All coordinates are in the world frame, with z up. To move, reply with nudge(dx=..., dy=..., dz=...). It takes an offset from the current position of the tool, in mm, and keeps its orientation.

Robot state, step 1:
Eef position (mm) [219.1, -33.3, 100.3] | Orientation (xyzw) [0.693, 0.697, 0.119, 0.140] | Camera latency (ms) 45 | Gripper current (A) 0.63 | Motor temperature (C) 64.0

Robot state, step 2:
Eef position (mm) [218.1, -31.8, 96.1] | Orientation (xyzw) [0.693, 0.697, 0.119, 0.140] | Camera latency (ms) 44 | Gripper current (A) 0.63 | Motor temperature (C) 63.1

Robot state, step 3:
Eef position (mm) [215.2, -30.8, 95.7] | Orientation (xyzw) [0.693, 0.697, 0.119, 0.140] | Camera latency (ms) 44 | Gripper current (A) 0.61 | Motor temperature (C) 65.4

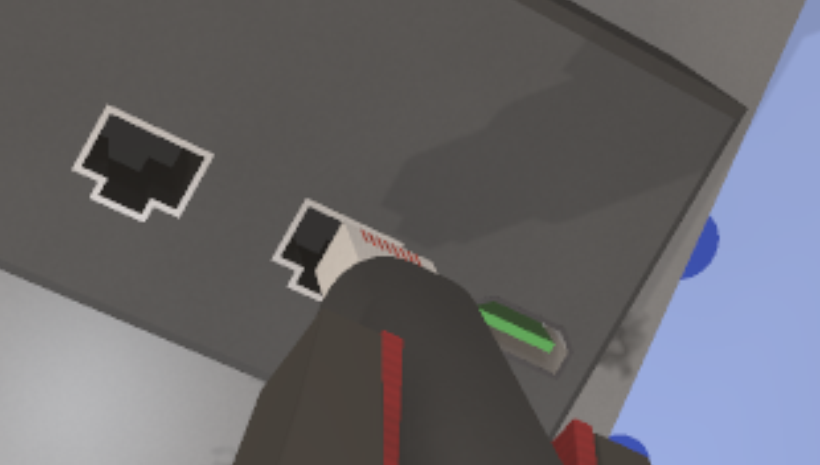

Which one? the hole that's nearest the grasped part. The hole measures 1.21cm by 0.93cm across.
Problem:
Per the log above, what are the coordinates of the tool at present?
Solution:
[215.2, -30.8, 95.7]
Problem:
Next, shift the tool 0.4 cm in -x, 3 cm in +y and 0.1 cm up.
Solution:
nudge(dx=-4.0, dy=30.0, dz=1.0)
